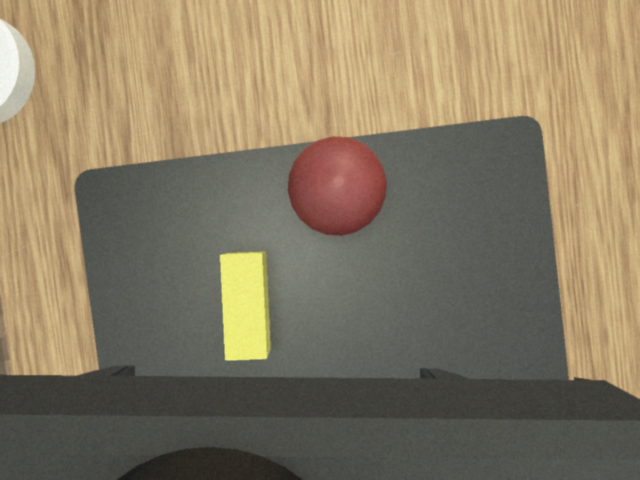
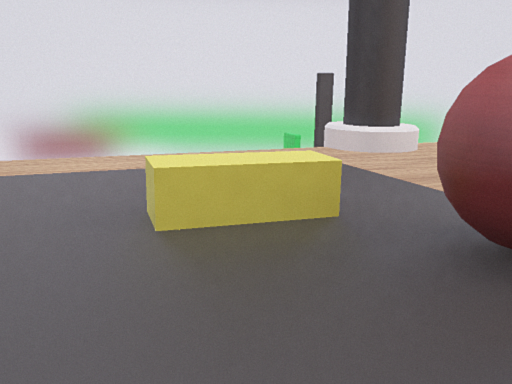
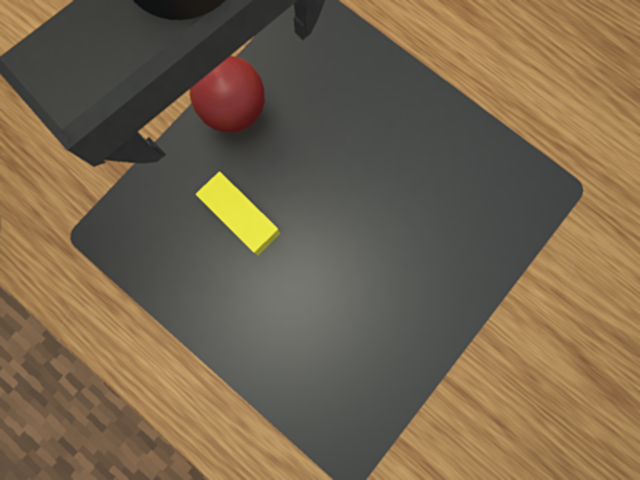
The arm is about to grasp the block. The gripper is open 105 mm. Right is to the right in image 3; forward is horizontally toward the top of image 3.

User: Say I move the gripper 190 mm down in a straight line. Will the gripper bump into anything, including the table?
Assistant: Yes
